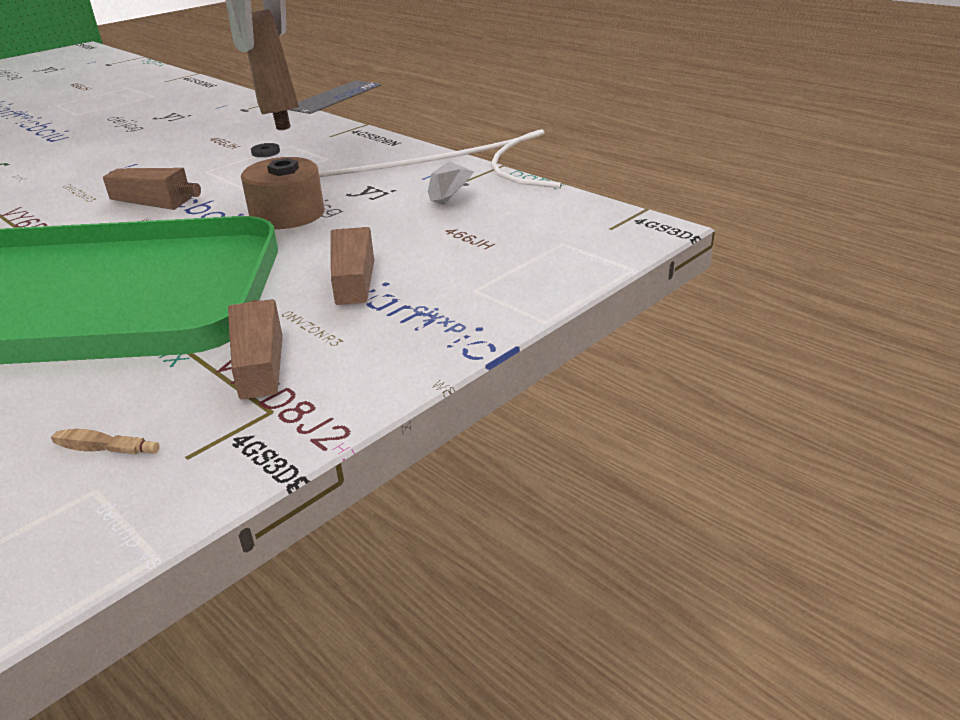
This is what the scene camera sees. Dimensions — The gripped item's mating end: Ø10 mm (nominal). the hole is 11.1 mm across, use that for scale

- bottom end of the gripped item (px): (283, 127)
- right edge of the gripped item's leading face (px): (290, 126)
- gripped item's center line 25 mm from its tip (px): (274, 89)
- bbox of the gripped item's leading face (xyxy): [276, 124, 290, 130]
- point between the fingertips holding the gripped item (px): (261, 42)
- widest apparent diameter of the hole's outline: 17 px
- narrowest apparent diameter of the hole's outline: 6 px
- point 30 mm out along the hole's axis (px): (274, 118)
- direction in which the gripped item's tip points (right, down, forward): [0.08, 0.77, 0.63]
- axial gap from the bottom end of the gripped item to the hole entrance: 24.0 mm
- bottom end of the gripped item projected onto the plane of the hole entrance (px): (289, 163)
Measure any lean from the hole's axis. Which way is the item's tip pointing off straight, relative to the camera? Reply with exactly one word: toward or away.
away
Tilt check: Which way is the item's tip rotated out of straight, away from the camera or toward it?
The tip is rotated 5° away from the camera.
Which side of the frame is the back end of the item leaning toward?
Left
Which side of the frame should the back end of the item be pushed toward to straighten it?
Right
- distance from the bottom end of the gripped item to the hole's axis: 5.0 mm
